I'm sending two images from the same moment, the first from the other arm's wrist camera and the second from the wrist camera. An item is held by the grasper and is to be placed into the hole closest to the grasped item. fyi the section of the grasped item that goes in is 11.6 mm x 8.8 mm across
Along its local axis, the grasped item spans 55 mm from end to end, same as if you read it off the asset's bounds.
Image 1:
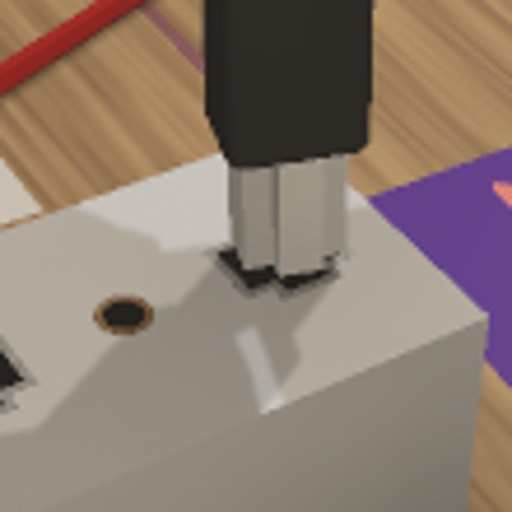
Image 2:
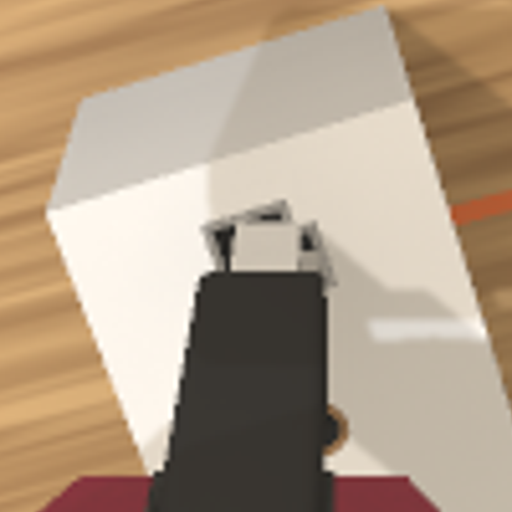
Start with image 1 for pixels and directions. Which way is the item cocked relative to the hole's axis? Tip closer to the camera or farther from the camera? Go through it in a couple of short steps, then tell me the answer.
Tip at (287, 245)
20 mm back along its center line: (286, 92)
If it were straight, that would be at (292, 97)
The difference has a component of 5.0 px farther from the camera
At about 5.55 px/mm, that's 5.0 / 5.55 = 0.9 mm
Its tail end leans asin(0.9 / 20) = 3° that way, so its tip points closer to the camera
Answer: Closer

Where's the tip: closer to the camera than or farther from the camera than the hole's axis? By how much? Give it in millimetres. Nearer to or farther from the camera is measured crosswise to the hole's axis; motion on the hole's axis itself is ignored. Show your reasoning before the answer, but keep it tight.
Image 1: tip at (287, 245), hole at (280, 253)
Image 2: tip at (268, 272), hole at (264, 272)
Let g be the gap along the axis, d the offset away from image 1's camera, and s the offset to the right in image 1
s ≈ 0.8 mm
In image 1 it looks 0.9 mm out along the axis: 0.77 g + 0.64 d = 0.9
In image 2 it looks 0.5 mm across the axis (right is positive): -0.96 d + 0.29 s = 0.5
Solving: g = 1.4 mm, d = -0.3 mm
Answer: Closer, 0.3 mm

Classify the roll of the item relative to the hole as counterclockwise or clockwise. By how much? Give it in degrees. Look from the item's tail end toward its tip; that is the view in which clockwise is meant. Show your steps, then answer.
Across its tip, its midline runs from (237, 254) to (338, 236)
Matched to the hole, that would run from (243, 262) to (331, 228)
So it's rolled about 17° clockwise
Answer: Clockwise, 17°
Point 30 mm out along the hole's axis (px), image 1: (286, 26)
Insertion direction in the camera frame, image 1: [-0.03, 0.76, 0.65]
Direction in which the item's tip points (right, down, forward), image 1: [-0.01, 0.79, 0.62]
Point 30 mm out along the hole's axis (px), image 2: (267, 419)
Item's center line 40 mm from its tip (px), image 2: (249, 491)
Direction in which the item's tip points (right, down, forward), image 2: [0.00, -0.28, 0.96]
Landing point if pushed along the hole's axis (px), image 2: (268, 266)
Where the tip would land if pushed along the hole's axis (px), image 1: (287, 255)
